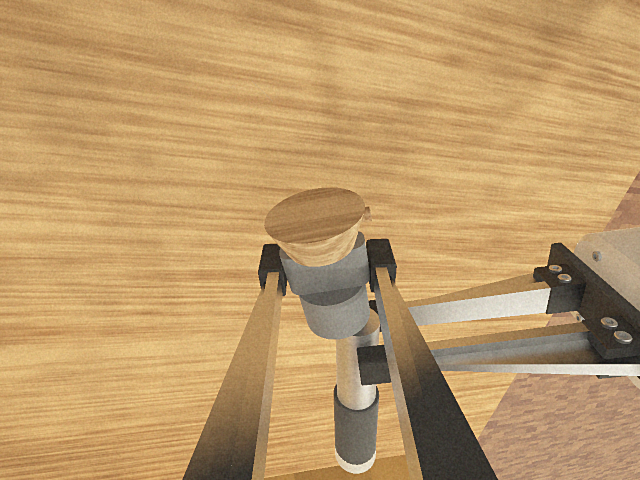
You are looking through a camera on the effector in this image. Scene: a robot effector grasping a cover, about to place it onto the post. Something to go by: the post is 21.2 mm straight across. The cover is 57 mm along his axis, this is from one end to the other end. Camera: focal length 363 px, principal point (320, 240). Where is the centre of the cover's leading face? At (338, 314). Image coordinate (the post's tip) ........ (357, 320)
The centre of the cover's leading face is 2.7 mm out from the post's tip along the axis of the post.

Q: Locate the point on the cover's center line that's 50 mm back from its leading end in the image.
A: (317, 228)

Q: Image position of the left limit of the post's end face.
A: (335, 319)

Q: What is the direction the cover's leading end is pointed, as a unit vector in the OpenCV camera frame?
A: [0.19, 0.80, 0.57]

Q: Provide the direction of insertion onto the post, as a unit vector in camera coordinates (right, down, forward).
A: [0.04, 0.86, 0.50]

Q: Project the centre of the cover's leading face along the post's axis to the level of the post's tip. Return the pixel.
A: (338, 318)

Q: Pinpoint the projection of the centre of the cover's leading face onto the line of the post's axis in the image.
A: (357, 315)

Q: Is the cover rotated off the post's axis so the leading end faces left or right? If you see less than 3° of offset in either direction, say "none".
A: right

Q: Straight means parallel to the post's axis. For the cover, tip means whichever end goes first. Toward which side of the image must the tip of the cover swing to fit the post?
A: Left

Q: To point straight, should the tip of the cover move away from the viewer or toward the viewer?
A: toward

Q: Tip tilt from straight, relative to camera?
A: 6° away from the camera.
